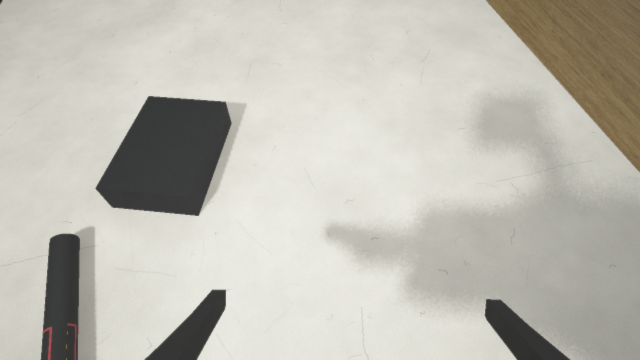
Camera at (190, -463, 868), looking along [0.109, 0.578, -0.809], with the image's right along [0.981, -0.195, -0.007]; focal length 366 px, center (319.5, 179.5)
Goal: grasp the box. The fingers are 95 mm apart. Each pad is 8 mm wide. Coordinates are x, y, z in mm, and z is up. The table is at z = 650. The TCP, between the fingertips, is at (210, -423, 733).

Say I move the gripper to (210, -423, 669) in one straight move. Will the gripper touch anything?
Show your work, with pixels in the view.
Path of the gripper's tip: (354, 302) to (345, 342)
Height above the table: 83 mm to 19 mm
Nothing is in the way.
Answer: No

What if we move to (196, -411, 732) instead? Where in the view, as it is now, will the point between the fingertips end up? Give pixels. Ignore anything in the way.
(312, 279)

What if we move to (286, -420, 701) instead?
(507, 285)

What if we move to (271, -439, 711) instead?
(506, 327)

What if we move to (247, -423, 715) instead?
(437, 298)

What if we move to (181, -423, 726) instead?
(278, 323)

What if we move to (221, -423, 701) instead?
(374, 320)
